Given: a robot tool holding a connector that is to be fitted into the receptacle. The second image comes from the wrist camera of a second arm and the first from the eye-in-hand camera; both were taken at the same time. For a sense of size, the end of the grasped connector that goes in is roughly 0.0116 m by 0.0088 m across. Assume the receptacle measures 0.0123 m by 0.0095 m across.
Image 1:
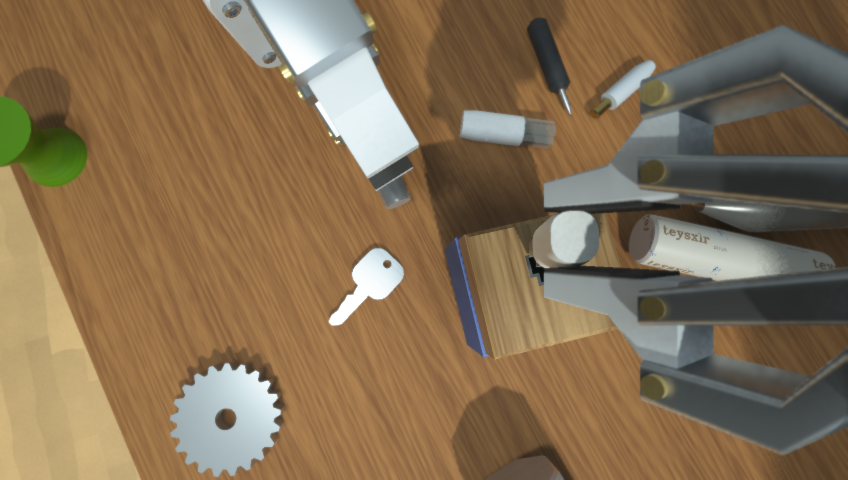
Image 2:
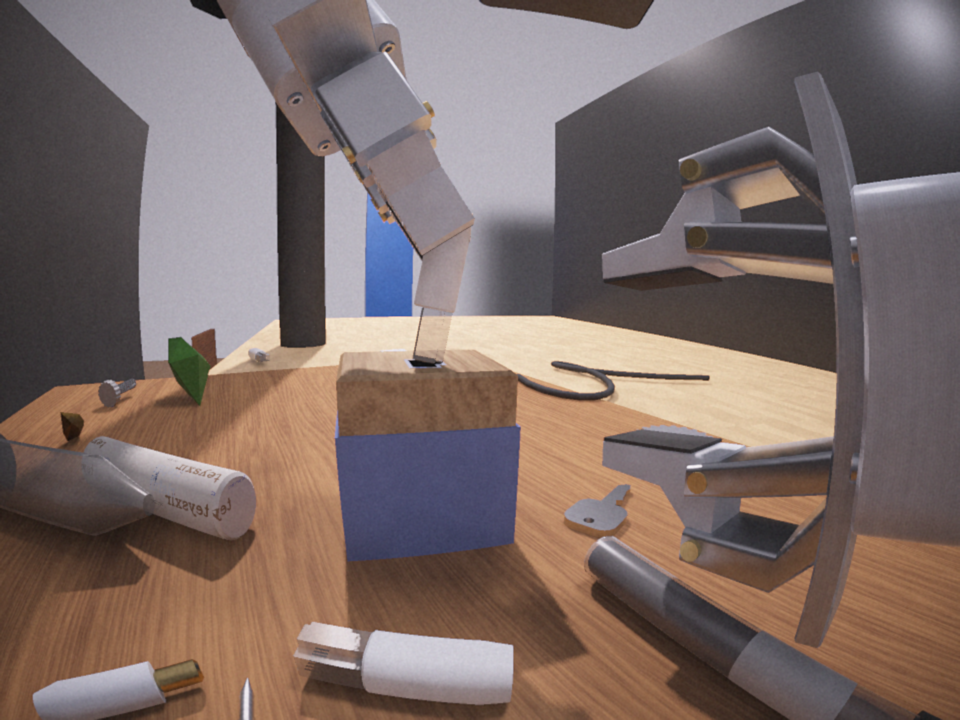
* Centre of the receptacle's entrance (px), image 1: [546, 262]
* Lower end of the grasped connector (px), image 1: [545, 249]
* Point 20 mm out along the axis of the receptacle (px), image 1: [569, 257]
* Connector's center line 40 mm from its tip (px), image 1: [570, 238]
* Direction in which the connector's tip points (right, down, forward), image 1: [0.13, 0.09, 0.99]
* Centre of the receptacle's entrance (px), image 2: [421, 363]
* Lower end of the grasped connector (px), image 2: [424, 358]
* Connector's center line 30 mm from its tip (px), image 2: [444, 258]
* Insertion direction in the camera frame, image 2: [-0.02, 0.98, 0.17]
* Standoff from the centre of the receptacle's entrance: 0.002 m
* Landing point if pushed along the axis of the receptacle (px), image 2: [424, 366]
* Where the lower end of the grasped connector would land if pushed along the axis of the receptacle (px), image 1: [543, 250]

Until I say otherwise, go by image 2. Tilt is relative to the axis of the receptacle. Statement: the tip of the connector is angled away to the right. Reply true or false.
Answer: false

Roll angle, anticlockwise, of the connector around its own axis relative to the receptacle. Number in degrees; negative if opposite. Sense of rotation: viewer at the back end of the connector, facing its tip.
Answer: -13

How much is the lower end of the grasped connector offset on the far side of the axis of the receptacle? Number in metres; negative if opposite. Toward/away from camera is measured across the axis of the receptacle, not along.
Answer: -0.004

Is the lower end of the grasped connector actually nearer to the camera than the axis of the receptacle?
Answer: Yes

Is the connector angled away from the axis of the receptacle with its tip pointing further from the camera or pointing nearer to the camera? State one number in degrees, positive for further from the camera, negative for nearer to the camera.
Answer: -2

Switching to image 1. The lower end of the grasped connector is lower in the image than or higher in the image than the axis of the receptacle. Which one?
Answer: Higher

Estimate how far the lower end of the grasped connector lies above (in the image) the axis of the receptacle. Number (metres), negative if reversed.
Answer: 0.004
